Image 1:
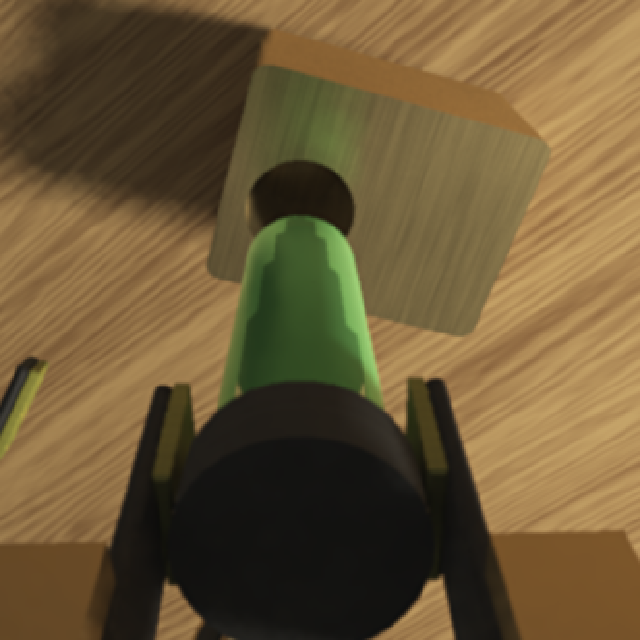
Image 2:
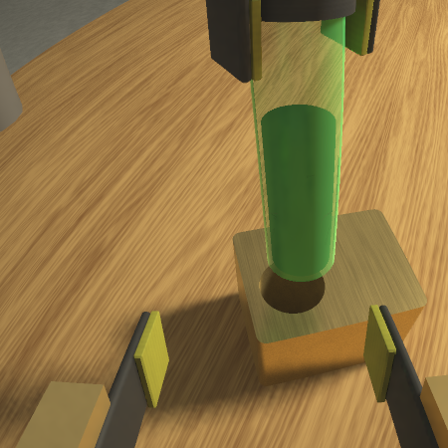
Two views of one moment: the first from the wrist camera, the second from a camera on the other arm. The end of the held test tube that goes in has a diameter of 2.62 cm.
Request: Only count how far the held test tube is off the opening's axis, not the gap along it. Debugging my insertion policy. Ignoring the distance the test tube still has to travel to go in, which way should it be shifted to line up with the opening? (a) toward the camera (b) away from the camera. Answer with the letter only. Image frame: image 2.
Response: b
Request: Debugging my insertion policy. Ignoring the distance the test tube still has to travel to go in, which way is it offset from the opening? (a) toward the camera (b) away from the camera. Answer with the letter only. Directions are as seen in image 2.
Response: a
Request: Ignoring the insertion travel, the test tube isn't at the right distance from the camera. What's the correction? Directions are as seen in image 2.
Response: Move it farther from the camera.
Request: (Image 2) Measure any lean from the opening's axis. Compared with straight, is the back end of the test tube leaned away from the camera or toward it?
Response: Away from the camera
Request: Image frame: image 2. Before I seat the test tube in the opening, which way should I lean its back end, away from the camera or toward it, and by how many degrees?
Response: Toward the camera, by 6 degrees.
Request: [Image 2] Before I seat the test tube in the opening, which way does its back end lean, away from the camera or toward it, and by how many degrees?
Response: Away from the camera, by 6 degrees.
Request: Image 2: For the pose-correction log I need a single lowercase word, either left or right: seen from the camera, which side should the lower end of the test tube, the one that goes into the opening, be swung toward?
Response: left
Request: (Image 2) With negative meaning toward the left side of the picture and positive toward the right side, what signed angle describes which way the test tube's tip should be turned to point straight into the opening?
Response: -4°
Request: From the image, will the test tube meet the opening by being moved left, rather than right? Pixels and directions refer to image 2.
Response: Yes
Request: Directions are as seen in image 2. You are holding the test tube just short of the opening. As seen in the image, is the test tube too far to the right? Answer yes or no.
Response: Yes
